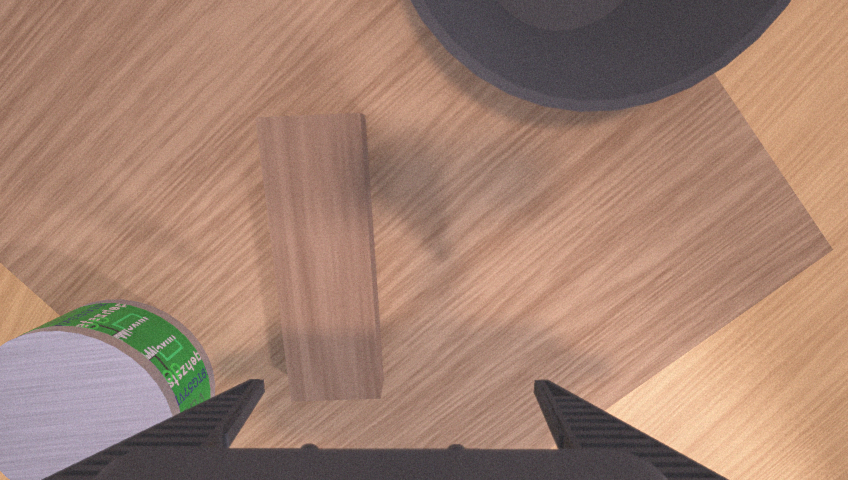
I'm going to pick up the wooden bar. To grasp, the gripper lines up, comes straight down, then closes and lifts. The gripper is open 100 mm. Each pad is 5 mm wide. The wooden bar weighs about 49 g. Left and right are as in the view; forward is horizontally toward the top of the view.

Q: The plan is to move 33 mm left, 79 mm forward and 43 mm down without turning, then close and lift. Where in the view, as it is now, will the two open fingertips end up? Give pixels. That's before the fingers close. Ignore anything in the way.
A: [210, 164] and [443, 164]

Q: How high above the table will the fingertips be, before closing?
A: 5 mm

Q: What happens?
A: It's held firmly, and lifts cleanly.

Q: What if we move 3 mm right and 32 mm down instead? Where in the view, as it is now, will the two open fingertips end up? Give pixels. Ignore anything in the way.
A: [297, 344] and [522, 345]

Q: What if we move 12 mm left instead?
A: [233, 385] and [501, 385]

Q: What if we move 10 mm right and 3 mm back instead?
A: [292, 393] and [560, 393]

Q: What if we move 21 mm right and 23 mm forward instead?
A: [316, 329] and [595, 329]
